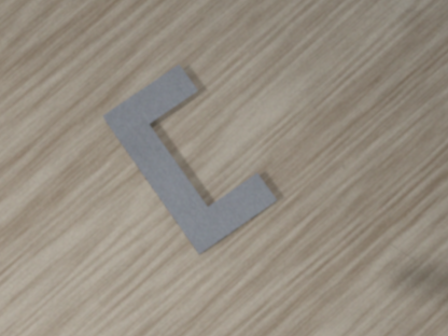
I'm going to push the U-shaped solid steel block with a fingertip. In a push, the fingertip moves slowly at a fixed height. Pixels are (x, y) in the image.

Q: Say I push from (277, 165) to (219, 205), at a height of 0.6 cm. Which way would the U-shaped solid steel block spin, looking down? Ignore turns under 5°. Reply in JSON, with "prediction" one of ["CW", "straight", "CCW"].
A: {"prediction": "CW"}
